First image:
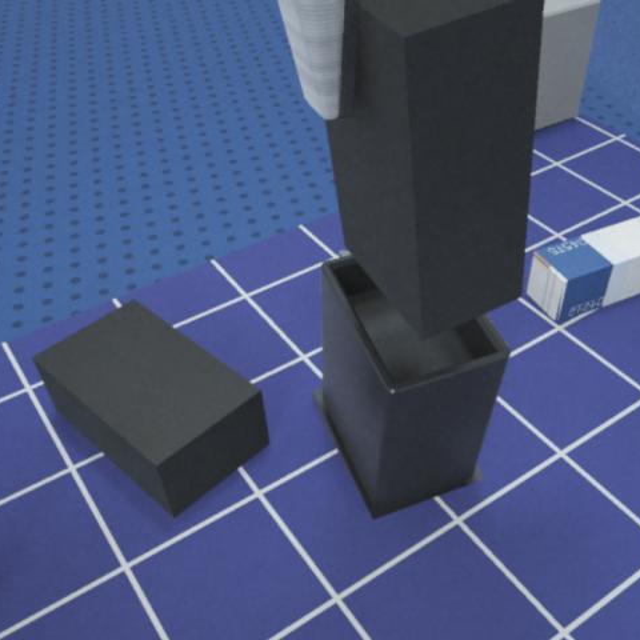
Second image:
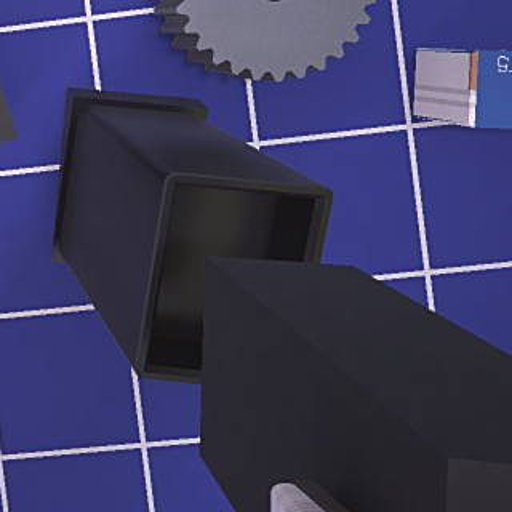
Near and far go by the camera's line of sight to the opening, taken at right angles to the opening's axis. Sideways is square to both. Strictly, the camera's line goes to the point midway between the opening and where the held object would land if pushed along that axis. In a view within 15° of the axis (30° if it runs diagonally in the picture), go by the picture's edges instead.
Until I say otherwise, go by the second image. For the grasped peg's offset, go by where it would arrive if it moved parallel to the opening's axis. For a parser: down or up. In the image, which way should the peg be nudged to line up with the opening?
up
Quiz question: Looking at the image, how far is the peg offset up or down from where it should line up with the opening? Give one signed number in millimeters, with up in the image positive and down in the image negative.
-4 mm
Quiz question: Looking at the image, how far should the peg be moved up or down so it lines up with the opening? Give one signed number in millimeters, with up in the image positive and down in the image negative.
+4 mm
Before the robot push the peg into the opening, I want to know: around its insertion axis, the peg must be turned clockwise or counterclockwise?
Clockwise
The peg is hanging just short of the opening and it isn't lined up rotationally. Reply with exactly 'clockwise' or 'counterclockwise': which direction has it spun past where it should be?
counterclockwise
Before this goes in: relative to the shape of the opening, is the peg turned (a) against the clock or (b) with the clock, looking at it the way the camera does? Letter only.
a
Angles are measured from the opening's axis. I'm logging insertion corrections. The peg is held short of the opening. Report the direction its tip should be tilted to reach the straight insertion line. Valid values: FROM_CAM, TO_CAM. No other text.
TO_CAM
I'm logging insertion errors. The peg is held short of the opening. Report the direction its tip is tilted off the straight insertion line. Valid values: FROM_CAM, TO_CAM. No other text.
FROM_CAM
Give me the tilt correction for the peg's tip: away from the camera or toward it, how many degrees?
Toward the camera, 9°
